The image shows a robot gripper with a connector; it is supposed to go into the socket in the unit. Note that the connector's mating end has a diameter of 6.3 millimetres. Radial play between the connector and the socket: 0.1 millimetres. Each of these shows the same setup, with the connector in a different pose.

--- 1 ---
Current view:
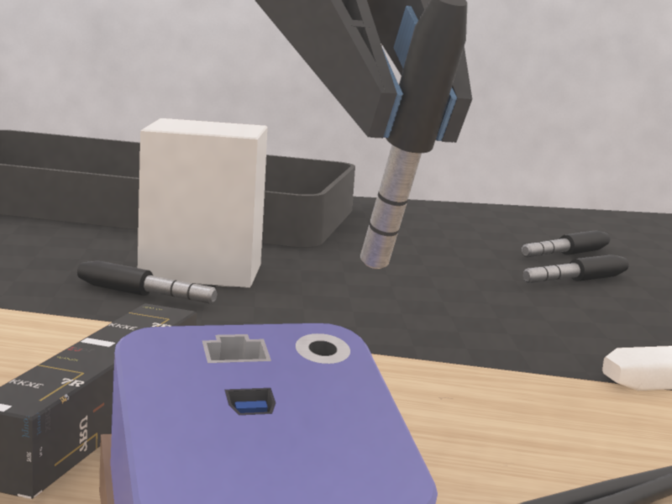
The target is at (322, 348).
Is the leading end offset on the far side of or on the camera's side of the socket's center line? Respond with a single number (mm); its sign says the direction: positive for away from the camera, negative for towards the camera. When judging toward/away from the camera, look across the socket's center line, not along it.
-0.2
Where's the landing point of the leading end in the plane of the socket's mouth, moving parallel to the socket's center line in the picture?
(359, 354)
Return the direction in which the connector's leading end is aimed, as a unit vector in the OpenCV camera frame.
[-0.22, 0.82, 0.52]

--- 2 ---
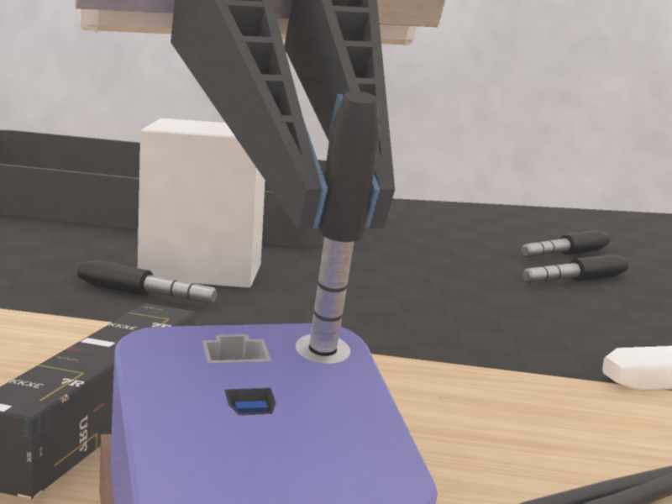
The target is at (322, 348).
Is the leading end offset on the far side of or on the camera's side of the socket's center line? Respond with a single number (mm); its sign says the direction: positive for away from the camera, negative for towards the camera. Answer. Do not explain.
0.0
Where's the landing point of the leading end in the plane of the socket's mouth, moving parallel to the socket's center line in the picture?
(322, 348)
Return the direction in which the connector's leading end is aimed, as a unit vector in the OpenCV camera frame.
[-0.13, 0.87, 0.48]

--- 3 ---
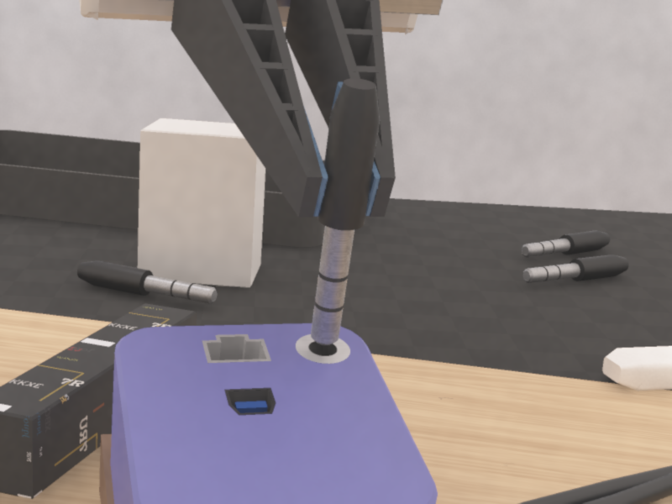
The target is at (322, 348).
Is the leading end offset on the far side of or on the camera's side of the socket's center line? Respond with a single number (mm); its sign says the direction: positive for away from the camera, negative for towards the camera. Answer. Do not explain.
0.0
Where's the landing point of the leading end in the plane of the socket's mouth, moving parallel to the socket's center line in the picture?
(322, 348)
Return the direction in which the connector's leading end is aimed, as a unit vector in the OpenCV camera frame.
[-0.12, 0.89, 0.45]

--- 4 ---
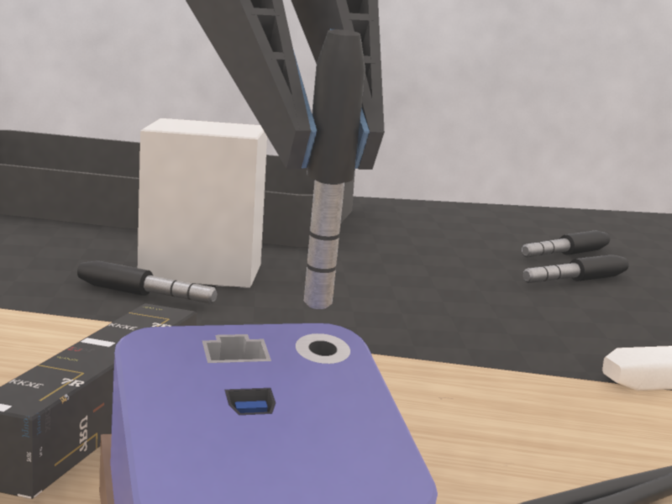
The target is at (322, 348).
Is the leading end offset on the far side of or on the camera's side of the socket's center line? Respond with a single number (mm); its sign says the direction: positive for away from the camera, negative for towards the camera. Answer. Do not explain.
0.4
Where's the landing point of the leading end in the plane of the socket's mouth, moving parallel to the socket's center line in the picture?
(312, 346)
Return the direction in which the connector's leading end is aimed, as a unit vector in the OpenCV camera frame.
[-0.09, 0.93, 0.36]

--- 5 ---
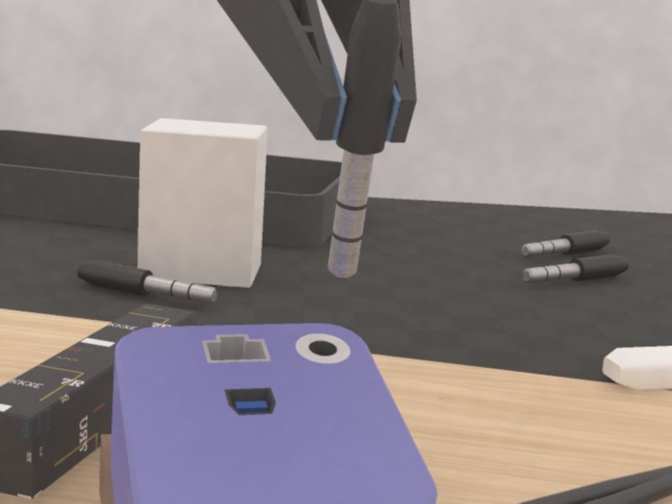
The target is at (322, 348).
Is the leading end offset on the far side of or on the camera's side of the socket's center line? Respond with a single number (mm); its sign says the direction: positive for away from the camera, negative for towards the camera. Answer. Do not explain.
0.6
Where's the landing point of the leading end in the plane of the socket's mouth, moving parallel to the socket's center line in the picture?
(330, 348)
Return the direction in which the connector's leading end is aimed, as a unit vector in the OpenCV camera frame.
[-0.12, 0.89, 0.45]

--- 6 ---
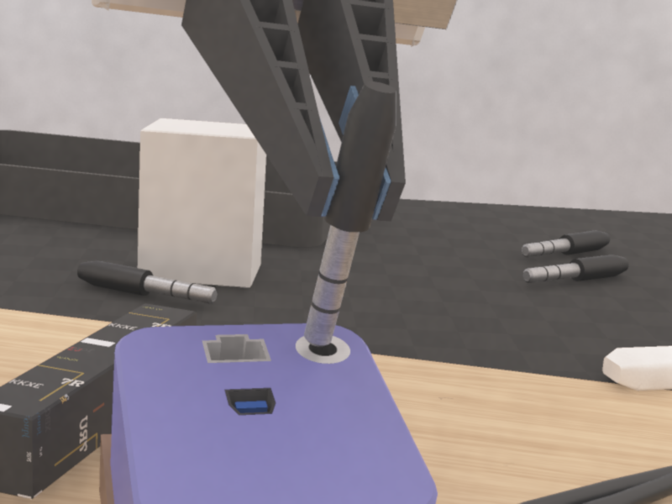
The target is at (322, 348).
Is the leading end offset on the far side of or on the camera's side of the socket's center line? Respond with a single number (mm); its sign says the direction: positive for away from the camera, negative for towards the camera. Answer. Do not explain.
-0.6
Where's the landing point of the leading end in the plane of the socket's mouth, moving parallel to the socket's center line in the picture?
(315, 348)
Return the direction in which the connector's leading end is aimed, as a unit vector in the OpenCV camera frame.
[-0.22, 0.88, 0.41]

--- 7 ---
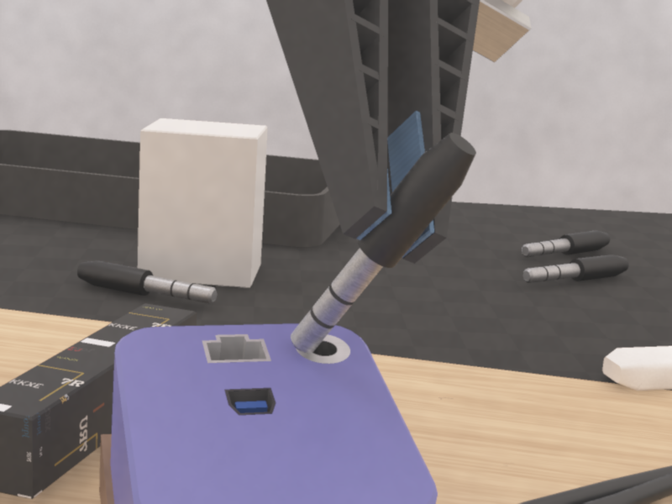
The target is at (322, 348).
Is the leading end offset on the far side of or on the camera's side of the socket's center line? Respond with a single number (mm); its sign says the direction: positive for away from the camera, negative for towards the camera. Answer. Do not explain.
-1.7
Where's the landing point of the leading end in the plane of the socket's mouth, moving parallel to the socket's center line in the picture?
(299, 349)
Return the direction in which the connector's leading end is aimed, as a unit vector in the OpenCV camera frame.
[-0.55, 0.70, 0.45]

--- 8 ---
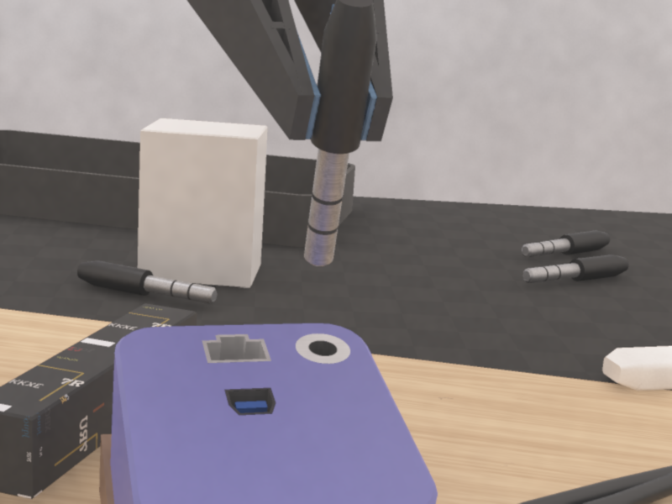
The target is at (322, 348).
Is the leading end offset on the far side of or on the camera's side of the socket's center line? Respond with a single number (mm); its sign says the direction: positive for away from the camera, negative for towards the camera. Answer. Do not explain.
0.4
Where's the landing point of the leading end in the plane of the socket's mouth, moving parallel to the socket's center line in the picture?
(306, 345)
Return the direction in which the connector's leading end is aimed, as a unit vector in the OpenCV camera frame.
[-0.12, 0.80, 0.58]
